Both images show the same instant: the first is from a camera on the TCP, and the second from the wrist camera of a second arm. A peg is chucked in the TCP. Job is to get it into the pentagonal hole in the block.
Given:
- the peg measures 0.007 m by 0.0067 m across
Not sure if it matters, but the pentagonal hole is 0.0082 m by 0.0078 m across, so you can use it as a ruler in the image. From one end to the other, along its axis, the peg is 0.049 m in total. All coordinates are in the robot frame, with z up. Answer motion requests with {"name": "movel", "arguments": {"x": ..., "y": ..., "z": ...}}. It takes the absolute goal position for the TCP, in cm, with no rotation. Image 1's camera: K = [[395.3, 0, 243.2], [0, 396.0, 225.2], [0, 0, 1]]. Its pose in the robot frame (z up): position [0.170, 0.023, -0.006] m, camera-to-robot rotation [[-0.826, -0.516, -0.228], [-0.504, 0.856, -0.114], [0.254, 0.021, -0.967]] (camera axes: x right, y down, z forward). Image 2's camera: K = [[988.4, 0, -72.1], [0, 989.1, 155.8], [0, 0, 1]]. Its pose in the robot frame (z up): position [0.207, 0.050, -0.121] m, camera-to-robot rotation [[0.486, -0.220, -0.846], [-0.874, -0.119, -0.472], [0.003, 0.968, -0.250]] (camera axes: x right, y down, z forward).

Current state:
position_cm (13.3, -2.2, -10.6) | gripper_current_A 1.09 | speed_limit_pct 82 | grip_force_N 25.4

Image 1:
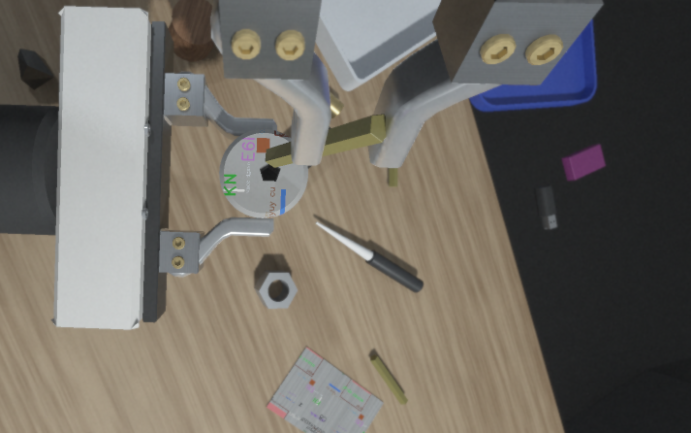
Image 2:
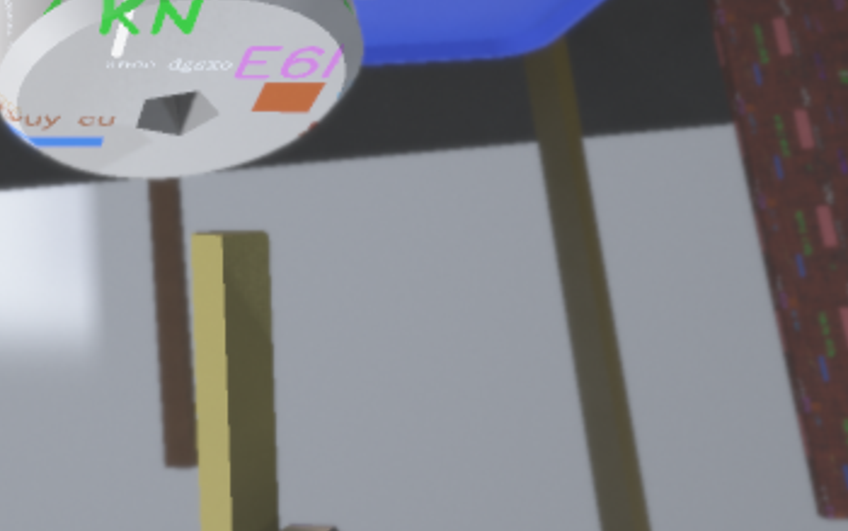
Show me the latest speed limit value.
82%
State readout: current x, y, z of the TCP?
(13.3, -2.2, -10.6)
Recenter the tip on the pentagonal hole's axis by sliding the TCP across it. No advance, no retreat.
{"name": "movel", "arguments": {"x": 13.1, "y": -1.9, "z": -10.6}}
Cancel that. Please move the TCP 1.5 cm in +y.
{"name": "movel", "arguments": {"x": 13.3, "y": -0.7, "z": -10.6}}
